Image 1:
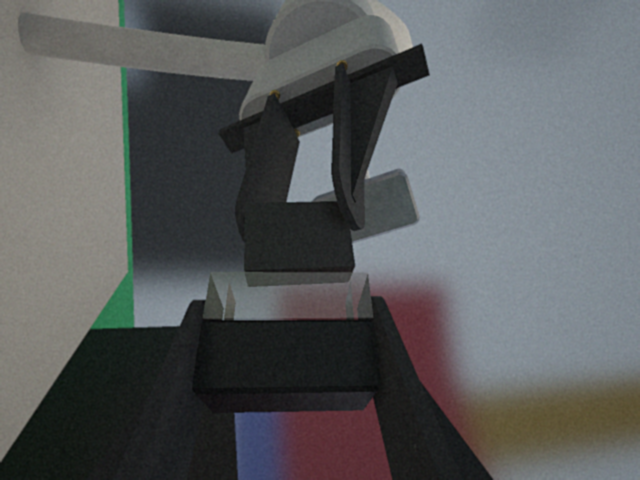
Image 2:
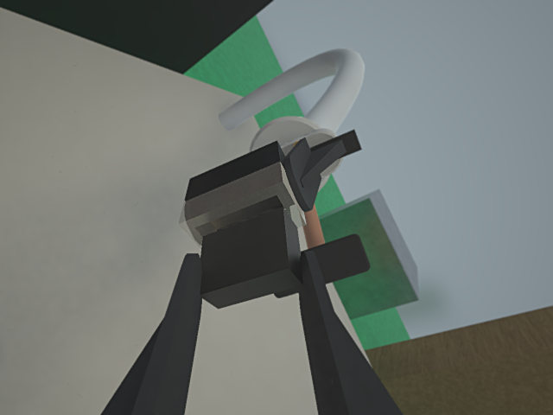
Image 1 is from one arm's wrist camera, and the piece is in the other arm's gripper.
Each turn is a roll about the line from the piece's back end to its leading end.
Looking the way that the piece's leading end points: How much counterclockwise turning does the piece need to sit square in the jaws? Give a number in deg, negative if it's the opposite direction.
-29
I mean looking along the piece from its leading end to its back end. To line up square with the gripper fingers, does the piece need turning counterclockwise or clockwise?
counterclockwise
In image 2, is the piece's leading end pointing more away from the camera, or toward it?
away
